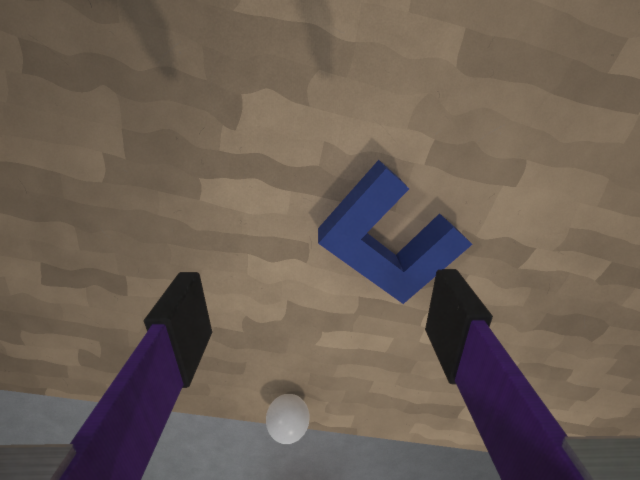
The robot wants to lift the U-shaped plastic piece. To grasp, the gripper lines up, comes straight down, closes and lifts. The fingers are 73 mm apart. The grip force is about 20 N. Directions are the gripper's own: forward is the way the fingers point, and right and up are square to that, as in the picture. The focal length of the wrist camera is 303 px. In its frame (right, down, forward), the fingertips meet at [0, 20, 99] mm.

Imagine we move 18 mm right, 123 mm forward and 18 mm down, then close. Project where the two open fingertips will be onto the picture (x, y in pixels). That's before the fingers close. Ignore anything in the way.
[292, 214] and [393, 213]

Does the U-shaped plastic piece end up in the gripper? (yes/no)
yes

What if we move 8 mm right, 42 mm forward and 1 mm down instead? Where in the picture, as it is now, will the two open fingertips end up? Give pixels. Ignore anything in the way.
[254, 245] and [415, 243]

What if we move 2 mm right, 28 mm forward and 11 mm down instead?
[236, 283] and [408, 281]

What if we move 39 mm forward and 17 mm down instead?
[240, 280] and [396, 279]

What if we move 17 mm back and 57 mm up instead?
[125, 121] and [506, 118]

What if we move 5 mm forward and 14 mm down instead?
[218, 324] and [419, 322]

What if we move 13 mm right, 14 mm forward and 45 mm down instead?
[264, 364] and [431, 362]

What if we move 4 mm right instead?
[219, 303] and [442, 301]
